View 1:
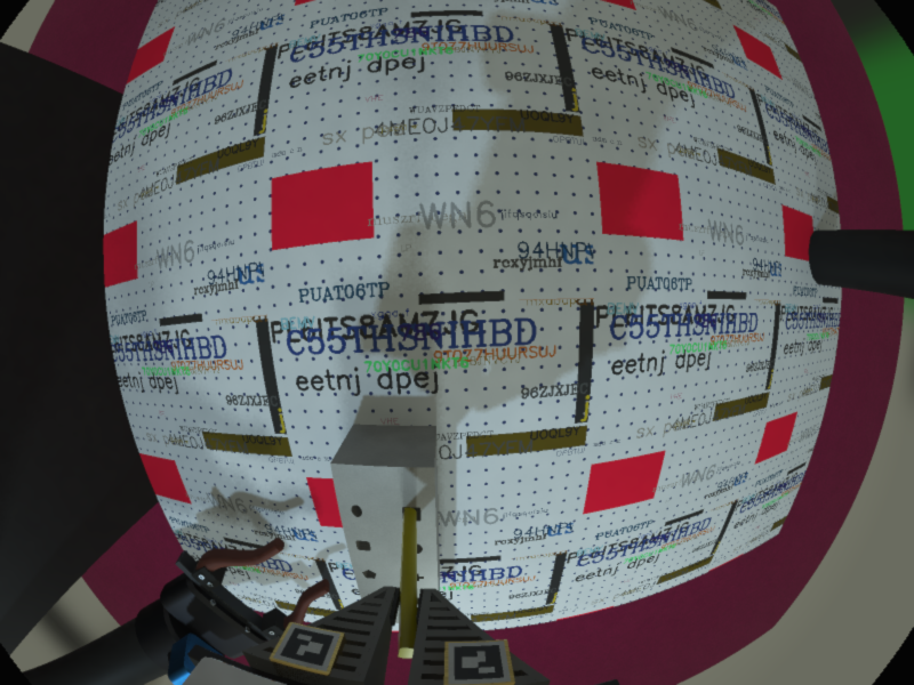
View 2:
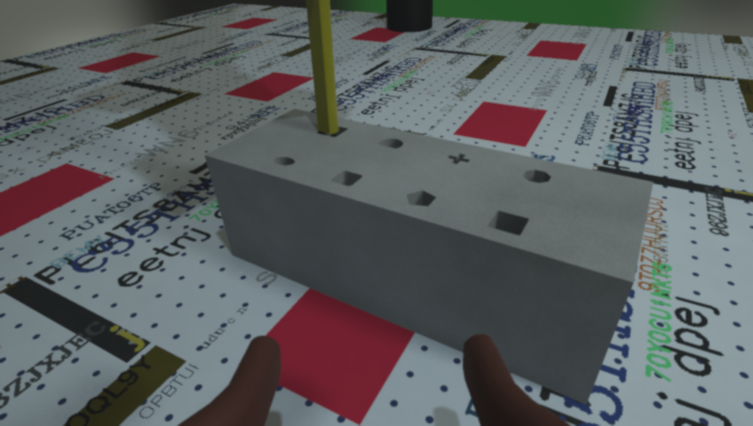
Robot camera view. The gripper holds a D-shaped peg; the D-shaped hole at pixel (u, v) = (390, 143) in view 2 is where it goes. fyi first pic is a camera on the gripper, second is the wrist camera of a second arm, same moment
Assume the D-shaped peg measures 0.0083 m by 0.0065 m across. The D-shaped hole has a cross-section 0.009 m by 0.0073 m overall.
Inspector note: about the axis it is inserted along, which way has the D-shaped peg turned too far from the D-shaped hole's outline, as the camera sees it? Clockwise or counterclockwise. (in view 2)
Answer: clockwise
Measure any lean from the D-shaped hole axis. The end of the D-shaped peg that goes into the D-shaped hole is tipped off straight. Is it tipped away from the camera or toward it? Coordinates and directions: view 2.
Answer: toward
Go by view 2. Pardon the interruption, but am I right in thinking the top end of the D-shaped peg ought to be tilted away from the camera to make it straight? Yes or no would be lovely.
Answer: No
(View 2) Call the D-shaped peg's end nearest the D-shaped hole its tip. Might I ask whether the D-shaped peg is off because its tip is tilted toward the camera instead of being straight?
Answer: Yes
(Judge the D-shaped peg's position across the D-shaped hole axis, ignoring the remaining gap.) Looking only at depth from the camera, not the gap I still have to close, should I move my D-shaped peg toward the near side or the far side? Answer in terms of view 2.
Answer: Toward the near side.
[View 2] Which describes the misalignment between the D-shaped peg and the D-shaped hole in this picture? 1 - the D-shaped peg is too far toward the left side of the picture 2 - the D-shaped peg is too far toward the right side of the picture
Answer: 1
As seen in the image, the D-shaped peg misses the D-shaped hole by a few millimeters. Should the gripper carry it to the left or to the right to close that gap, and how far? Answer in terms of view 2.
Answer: To the right, 23 mm
